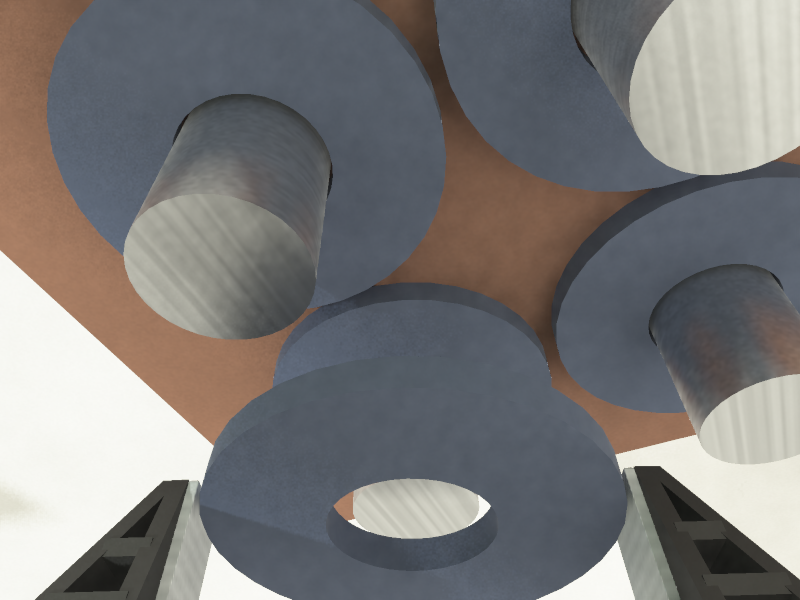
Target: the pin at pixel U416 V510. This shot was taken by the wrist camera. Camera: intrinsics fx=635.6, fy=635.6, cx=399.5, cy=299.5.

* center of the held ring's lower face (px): (411, 495)
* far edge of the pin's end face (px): (417, 541)
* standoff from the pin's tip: 0.0091 m
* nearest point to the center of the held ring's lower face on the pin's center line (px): (418, 567)
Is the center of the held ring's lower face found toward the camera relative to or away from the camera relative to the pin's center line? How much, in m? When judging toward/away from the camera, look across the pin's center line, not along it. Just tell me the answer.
toward, 0.0196 m
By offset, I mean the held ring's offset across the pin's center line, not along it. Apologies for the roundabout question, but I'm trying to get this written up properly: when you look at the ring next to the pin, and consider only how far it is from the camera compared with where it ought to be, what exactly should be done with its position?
Move it farther from the camera
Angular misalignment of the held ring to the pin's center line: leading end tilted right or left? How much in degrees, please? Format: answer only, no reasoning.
right, 1°
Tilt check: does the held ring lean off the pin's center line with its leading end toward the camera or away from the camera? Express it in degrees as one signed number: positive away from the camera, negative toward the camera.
2
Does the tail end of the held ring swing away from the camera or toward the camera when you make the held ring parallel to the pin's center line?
away
